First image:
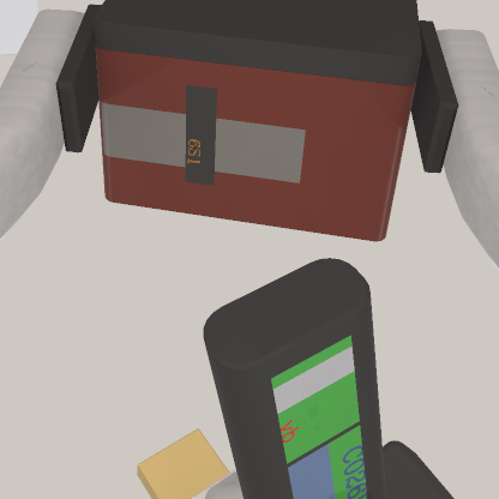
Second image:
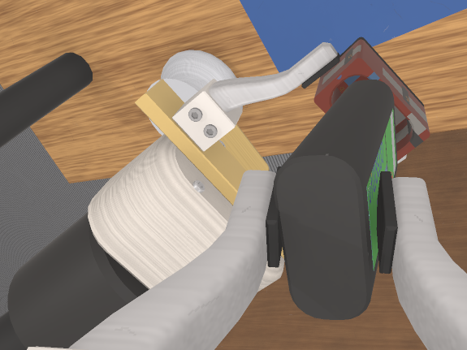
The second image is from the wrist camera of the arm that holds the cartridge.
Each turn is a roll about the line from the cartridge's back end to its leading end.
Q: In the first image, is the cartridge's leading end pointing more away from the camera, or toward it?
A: toward
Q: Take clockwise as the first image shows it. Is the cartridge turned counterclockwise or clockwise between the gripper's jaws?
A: clockwise
